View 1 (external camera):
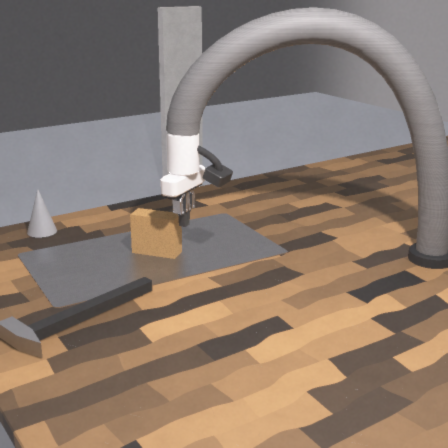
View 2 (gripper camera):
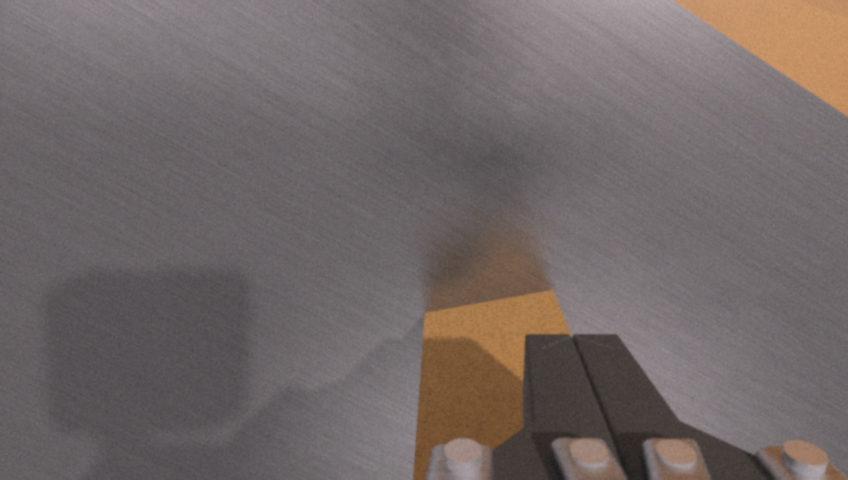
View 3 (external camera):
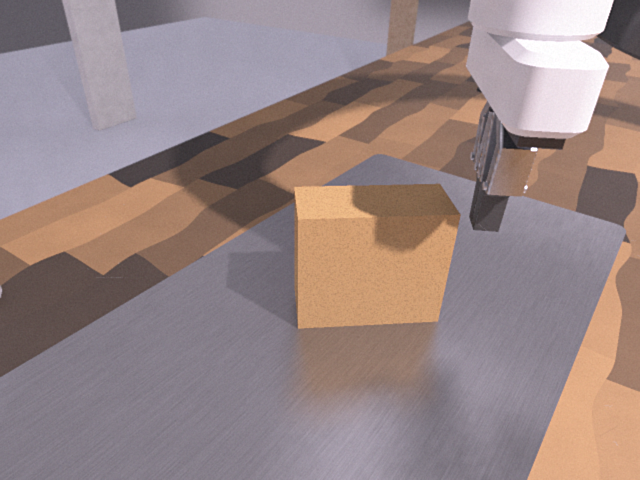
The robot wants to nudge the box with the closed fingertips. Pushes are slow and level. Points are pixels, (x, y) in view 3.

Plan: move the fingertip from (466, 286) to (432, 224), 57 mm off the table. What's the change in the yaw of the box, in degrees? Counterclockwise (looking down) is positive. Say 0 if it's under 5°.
44
